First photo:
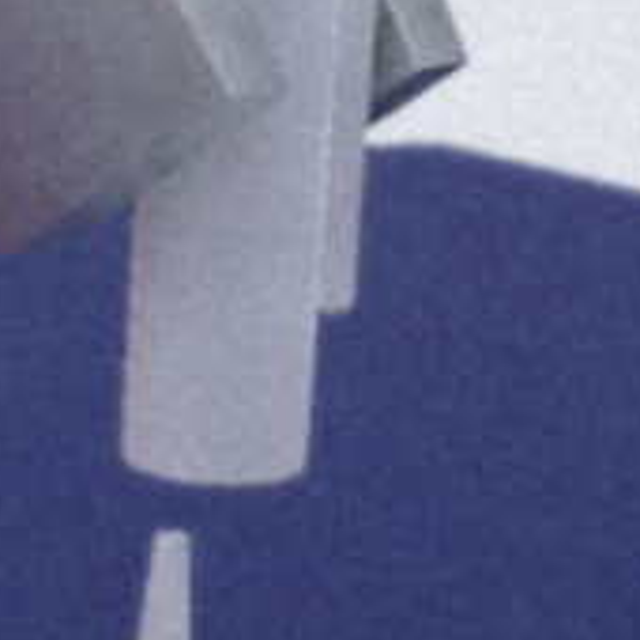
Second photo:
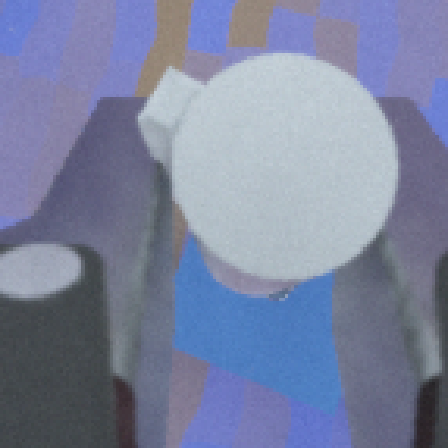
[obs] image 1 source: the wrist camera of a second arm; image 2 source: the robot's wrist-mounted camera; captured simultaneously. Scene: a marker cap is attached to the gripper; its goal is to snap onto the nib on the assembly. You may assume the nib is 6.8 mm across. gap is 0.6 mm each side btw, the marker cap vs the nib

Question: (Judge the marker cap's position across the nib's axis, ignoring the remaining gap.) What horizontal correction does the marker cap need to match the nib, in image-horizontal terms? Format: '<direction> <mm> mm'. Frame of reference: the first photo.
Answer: left 2.2 mm
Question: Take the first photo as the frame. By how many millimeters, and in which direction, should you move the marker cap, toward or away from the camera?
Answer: 2.4 mm toward the camera
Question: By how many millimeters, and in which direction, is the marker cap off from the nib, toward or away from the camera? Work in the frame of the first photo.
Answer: 2.4 mm away from the camera
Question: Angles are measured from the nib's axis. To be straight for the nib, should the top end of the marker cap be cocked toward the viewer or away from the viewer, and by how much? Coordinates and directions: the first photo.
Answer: Away from the viewer, 2°
